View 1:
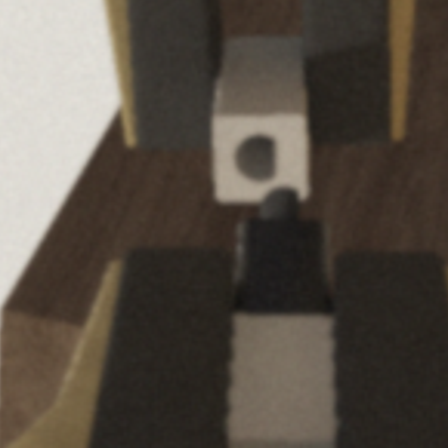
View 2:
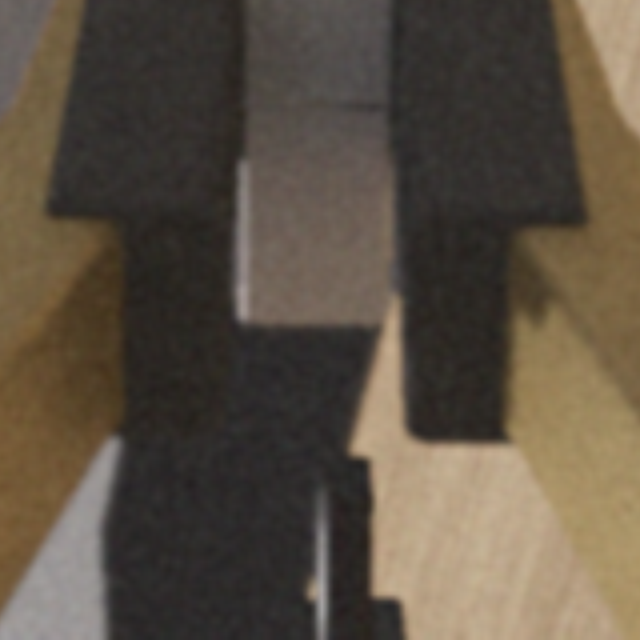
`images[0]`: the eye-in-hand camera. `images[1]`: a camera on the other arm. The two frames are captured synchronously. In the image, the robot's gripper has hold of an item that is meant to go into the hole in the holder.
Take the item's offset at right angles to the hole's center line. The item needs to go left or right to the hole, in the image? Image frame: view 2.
Left

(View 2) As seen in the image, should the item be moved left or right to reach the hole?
Left

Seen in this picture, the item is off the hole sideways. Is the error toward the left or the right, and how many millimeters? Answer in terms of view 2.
Toward the right, 2.6 mm

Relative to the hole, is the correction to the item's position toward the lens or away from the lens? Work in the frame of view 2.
Away from the lens

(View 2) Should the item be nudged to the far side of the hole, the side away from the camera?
Yes
